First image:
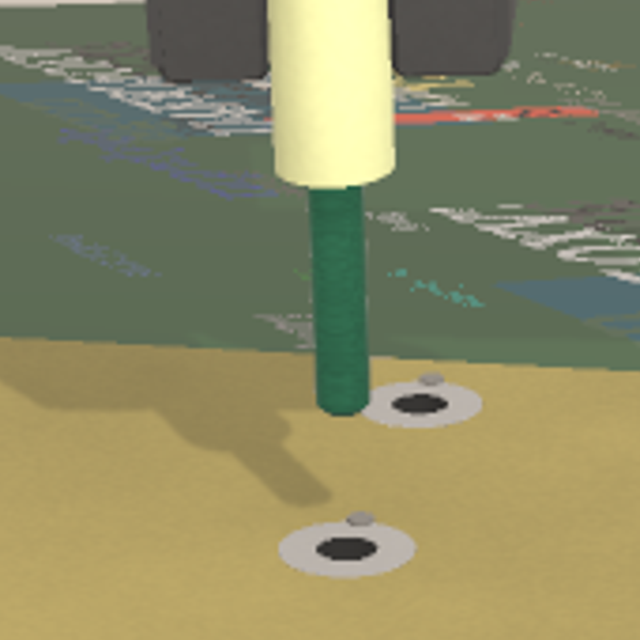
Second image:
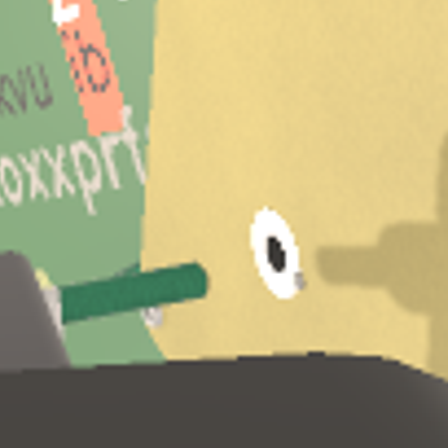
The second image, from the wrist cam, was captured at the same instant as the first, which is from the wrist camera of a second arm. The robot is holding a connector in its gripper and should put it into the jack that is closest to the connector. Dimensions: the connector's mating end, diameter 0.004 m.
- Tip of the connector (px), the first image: (343,409)
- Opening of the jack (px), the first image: (346,549)
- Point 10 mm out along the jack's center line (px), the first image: (345,419)
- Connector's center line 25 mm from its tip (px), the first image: (331,66)
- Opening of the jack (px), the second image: (275,253)
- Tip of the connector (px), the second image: (203,279)
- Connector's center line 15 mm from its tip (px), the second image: (73,303)
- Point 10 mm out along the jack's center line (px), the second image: (194,272)
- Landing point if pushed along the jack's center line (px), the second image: (285,260)
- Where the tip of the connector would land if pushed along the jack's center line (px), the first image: (345,538)

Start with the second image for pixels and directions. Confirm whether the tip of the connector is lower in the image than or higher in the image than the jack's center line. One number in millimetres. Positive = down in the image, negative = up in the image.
+1

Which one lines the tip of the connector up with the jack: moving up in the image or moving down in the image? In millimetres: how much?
Up, 1 mm

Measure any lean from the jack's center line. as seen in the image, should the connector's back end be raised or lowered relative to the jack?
it should be lowered.

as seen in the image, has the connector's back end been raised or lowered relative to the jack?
it's been raised.

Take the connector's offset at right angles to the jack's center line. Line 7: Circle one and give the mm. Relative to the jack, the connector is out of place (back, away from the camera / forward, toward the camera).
Forward, toward the camera, 2 mm

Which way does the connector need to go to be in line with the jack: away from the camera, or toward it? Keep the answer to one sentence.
It needs to go away from the camera.
